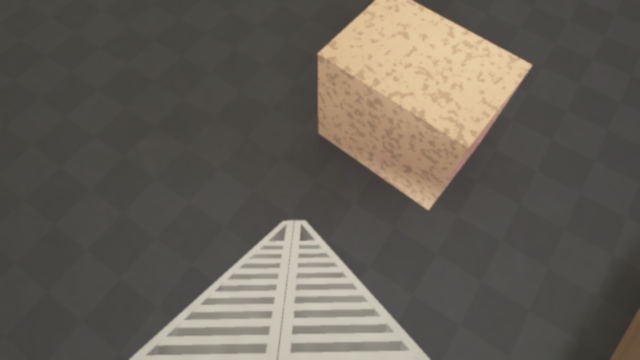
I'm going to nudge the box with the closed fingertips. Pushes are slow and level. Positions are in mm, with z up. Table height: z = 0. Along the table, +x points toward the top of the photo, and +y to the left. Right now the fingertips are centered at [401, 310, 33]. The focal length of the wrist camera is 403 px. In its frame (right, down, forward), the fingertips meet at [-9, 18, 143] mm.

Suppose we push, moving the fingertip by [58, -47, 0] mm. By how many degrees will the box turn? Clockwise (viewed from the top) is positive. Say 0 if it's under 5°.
0
